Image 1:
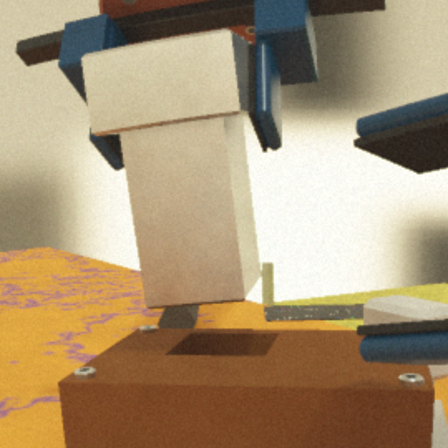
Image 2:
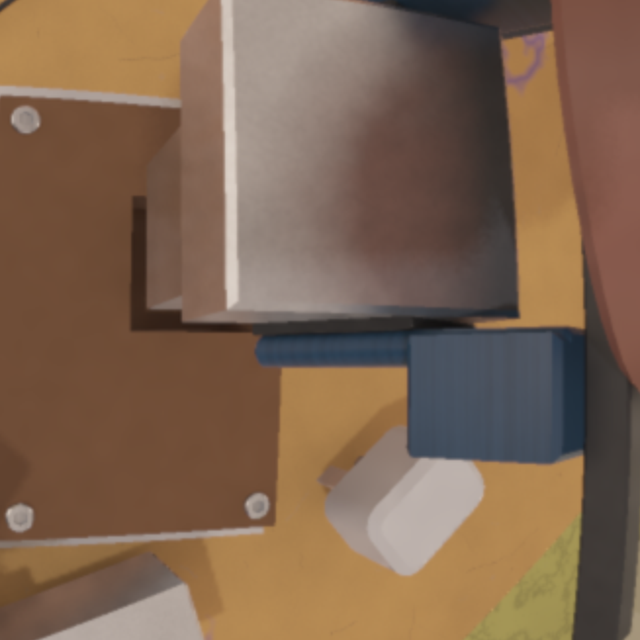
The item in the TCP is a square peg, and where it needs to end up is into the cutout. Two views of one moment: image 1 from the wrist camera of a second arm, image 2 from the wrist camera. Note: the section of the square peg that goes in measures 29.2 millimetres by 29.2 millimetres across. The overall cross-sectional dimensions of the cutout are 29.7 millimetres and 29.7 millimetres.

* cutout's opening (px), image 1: (224, 343)
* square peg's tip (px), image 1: (206, 293)
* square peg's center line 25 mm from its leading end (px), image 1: (195, 211)
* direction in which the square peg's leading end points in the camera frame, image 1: [0.11, 0.93, 0.36]
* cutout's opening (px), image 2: (195, 265)
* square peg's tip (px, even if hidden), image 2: (216, 239)
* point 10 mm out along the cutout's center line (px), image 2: (211, 263)
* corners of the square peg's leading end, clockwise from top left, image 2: (151, 170), (277, 178), (279, 307), (151, 304)
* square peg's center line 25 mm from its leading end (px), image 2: (256, 217)
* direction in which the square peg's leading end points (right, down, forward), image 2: [-0.20, 0.00, 0.98]
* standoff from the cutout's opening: 15.7 mm
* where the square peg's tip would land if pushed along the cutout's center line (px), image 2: (190, 244)
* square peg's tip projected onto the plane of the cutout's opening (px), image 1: (209, 344)
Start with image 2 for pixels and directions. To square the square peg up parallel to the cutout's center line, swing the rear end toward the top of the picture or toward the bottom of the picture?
down
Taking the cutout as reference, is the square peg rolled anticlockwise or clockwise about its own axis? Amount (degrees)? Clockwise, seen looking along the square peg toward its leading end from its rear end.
0°
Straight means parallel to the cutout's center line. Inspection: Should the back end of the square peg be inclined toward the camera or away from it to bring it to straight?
The back end should be inclined 4° away from the camera.
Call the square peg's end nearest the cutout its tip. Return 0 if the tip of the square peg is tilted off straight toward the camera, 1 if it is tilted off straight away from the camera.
1
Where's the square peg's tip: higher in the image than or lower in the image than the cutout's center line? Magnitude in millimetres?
higher, 4.8 mm
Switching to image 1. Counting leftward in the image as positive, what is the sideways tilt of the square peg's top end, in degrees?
5°
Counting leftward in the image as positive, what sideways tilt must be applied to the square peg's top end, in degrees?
-5°
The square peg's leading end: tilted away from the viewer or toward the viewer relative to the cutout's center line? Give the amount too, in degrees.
away, 4°
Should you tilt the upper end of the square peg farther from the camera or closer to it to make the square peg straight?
farther
